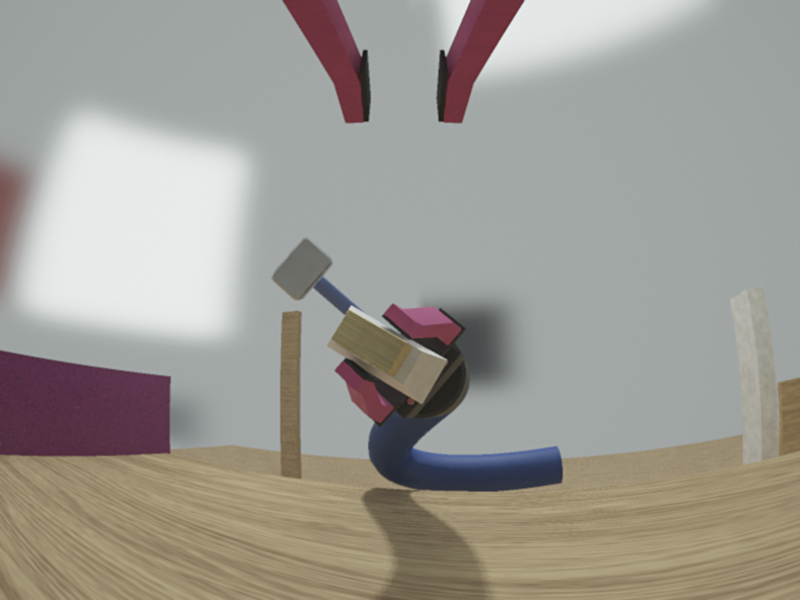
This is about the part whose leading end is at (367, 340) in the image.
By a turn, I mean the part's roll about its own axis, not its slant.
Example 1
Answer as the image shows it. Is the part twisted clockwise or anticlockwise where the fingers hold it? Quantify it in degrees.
11° anticlockwise
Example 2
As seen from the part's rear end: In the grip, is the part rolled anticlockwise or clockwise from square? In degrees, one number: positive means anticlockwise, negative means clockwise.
-11
